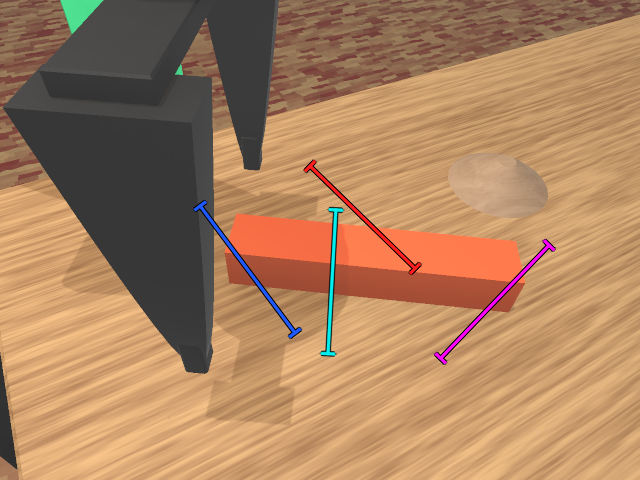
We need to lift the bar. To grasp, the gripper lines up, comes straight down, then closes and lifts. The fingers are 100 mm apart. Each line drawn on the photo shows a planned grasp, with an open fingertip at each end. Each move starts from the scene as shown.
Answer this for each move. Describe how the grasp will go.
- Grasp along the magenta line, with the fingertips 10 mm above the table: It slips out as the fingers close.
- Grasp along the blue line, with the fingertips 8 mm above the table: It slips out as the fingers close.
